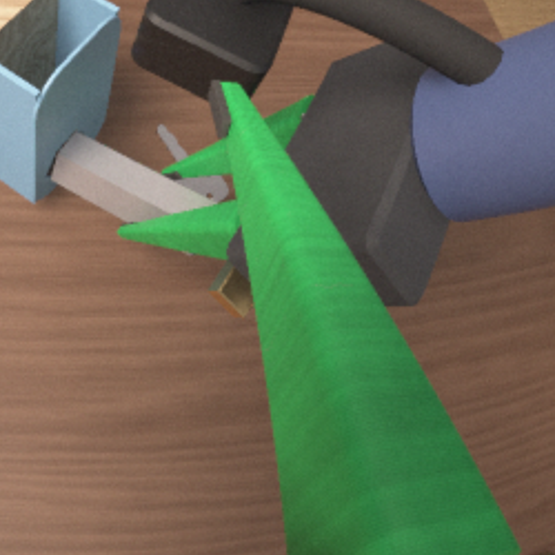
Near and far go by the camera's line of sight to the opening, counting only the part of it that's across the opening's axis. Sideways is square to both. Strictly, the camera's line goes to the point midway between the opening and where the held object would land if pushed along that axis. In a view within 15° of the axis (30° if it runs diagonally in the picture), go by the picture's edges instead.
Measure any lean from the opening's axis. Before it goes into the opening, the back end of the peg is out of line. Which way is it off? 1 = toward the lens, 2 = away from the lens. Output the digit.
1

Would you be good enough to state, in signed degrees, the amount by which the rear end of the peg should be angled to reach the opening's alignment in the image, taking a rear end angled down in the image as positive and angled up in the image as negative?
+4.8°

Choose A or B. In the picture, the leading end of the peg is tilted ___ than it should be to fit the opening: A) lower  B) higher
A

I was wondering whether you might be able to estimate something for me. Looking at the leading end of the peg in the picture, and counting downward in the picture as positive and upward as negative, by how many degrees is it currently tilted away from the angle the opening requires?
+4.8°
